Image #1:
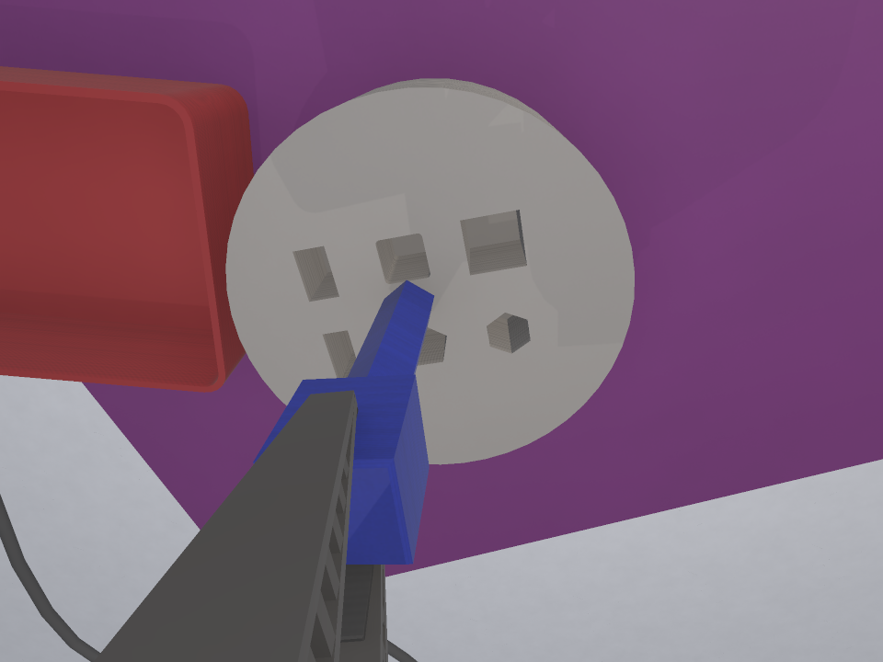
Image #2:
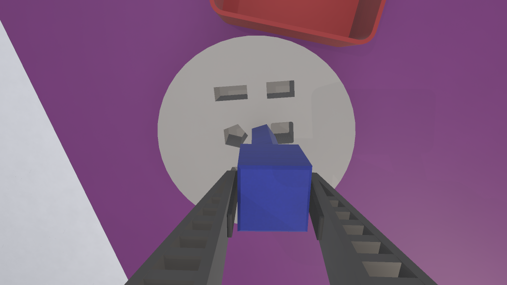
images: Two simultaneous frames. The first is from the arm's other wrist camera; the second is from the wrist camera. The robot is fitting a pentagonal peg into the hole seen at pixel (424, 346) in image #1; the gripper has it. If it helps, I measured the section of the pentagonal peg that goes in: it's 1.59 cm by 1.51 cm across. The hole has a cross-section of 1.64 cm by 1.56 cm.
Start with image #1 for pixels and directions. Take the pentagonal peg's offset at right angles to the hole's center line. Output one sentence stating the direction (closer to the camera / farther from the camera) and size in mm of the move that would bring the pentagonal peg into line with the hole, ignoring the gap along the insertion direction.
Move it 16.5 mm farther from the camera.

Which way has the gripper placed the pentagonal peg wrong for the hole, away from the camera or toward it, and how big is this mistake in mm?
Toward the camera, 16.5 mm.

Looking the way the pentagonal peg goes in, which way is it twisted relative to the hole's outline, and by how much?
Clockwise, 5°

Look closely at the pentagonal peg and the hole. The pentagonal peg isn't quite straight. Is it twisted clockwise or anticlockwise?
clockwise

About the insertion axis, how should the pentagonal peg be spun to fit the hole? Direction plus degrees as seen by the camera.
CCW 5°

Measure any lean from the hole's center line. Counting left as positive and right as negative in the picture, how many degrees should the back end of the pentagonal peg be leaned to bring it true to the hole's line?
-3°

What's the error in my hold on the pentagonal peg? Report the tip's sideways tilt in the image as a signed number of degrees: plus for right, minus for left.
3°

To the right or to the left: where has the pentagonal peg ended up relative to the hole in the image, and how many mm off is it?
To the left, 6.9 mm

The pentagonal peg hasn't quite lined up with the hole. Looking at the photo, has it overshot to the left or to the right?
It has overshot to the left.
